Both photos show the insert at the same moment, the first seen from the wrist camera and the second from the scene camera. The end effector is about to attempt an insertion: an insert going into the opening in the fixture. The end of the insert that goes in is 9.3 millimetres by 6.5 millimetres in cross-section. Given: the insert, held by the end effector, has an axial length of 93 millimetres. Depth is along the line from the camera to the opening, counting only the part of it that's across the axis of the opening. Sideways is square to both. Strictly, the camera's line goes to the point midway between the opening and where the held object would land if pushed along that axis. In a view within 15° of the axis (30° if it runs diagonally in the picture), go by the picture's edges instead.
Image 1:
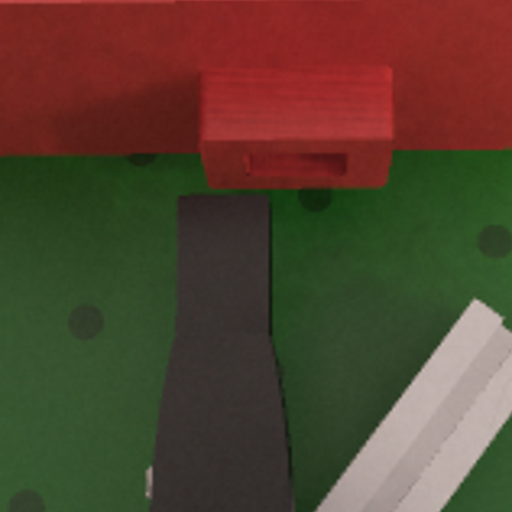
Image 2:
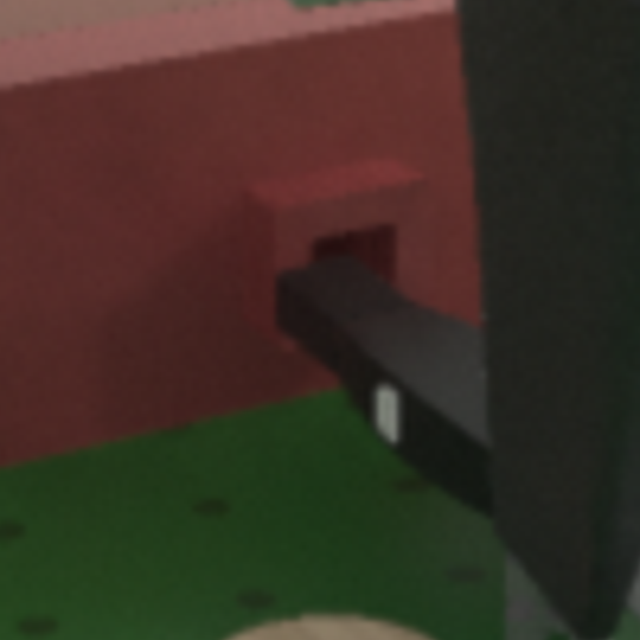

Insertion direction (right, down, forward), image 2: [-0.53, -0.34, 0.78]
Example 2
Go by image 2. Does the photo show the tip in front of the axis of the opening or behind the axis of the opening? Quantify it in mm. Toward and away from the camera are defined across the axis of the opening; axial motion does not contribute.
5.6 mm in front
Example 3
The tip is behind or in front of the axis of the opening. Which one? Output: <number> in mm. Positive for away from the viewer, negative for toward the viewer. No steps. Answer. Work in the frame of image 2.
-5.6
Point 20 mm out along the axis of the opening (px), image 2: (448, 324)
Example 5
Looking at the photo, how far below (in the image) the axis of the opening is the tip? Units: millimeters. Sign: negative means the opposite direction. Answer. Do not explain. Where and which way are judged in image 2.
+4.9
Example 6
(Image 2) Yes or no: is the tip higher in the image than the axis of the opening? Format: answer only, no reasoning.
No
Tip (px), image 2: (311, 289)
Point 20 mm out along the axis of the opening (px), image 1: (298, 357)
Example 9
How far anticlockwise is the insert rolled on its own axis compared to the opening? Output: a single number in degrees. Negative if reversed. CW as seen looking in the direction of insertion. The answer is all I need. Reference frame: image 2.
+2.1
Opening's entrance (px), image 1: (296, 165)
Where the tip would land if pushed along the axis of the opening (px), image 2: (294, 278)
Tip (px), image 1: (225, 201)
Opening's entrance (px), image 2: (354, 263)
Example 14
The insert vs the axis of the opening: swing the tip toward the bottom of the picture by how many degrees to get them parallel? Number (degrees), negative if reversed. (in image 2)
+2.7
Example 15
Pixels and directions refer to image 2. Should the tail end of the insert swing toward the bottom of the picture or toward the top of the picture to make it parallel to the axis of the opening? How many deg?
2.7° up
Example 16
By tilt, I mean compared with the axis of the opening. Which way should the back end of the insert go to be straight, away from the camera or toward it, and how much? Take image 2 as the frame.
Toward the camera, 2.1 degrees.
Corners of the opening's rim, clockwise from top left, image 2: (311, 239), (395, 221), (396, 287), (312, 305)
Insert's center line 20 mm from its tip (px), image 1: (224, 396)
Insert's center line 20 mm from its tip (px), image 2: (405, 362)
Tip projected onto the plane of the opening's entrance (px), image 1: (225, 166)
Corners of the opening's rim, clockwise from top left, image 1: (244, 154), (348, 152), (346, 175), (247, 176)
